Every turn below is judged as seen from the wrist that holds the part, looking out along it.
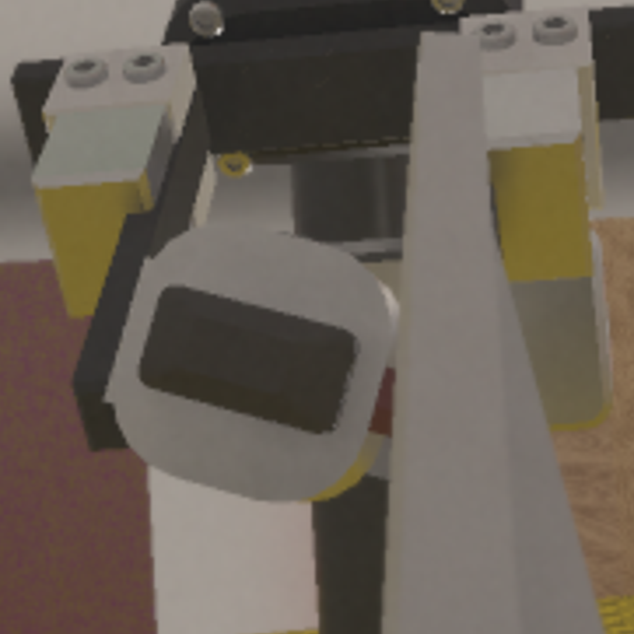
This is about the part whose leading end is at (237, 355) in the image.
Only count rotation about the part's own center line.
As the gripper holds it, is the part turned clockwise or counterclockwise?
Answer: counterclockwise
